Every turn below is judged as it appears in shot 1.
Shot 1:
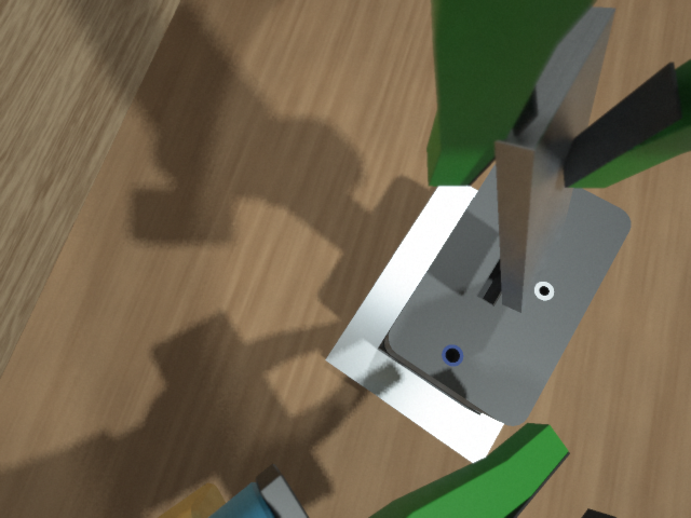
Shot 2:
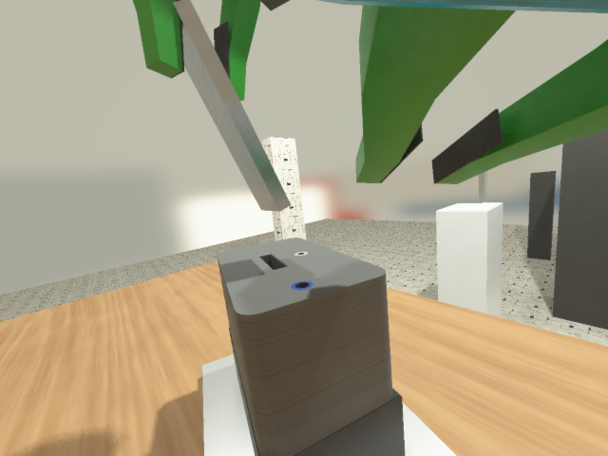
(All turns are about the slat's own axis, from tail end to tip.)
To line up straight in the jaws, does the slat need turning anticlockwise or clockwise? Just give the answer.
anticlockwise
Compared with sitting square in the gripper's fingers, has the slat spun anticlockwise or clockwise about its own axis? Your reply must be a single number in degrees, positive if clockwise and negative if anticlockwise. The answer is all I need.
35
